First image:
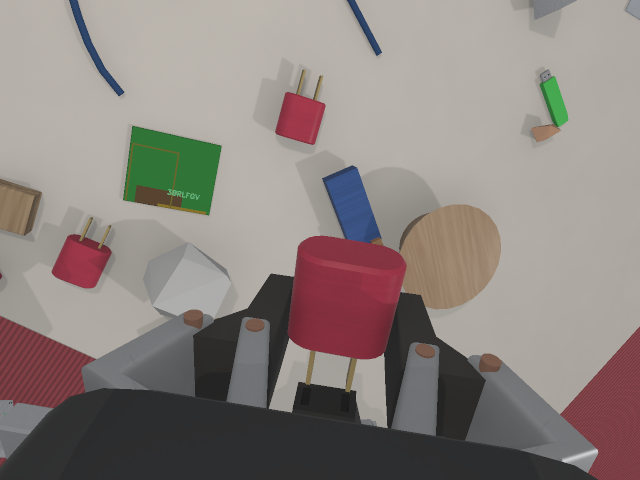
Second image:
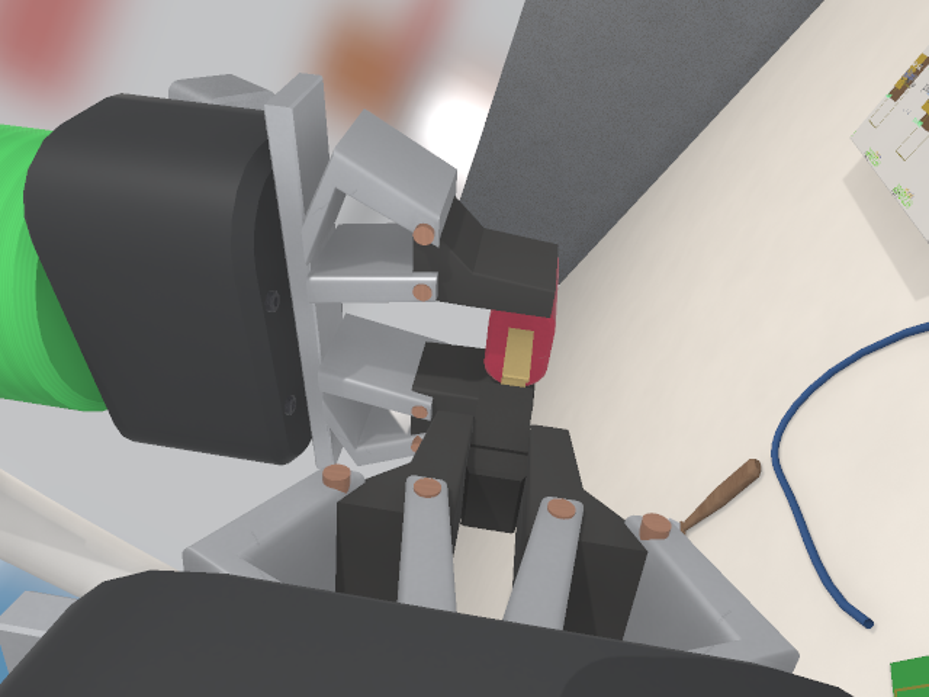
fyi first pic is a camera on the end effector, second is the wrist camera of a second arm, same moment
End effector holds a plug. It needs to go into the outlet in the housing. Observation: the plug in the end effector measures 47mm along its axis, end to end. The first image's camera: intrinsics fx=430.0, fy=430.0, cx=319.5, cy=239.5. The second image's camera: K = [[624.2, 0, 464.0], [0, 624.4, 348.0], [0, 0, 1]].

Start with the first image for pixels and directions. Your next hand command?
Tilt the plug's rear end 2° left, pivoting on its tip. Move the plug 1.7 mm toward the camera. Then guide it straight in.

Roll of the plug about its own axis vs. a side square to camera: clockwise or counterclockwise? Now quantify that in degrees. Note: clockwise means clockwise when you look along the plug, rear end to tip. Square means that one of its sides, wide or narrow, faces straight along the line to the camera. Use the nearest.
counterclockwise, 2°
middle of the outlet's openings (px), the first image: [325, 399]
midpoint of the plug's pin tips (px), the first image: [328, 381]
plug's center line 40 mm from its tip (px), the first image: [348, 274]
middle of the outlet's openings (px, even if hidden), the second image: [502, 414]
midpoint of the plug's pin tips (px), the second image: [512, 397]
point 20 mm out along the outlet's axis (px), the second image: [510, 358]
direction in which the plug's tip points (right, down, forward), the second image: [-0.14, 0.67, -0.73]
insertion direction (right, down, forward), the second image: [-0.14, 0.64, -0.75]
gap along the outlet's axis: 5.9 mm
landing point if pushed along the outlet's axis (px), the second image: [510, 415]
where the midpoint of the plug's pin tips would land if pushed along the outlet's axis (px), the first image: [326, 395]

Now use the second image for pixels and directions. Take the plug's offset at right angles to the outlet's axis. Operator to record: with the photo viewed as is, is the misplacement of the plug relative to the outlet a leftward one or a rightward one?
Rightward
